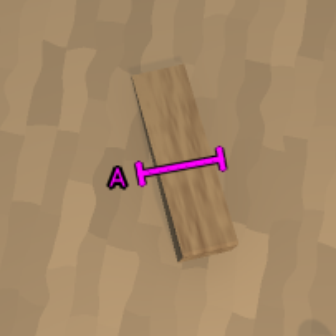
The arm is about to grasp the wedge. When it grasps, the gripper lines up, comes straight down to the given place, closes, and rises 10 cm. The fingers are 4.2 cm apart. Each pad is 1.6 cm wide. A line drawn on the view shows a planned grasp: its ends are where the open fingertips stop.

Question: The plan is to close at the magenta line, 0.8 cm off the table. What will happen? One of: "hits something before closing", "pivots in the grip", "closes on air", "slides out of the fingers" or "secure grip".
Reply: secure grip
